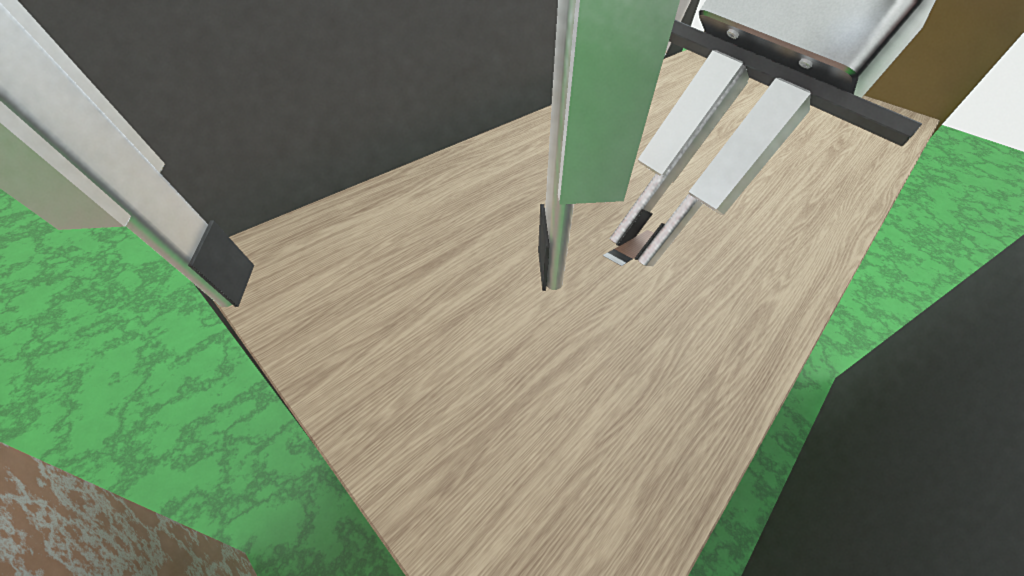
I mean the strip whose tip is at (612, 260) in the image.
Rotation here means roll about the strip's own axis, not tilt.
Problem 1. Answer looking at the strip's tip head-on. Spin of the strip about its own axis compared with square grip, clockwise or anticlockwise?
Anticlockwise
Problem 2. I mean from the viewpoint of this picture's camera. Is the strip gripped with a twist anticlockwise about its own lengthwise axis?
Yes
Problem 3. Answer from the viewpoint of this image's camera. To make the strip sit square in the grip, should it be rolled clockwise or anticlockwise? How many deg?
Clockwise, 11°
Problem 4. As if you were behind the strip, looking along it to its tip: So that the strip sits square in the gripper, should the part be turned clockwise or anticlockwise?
Anticlockwise
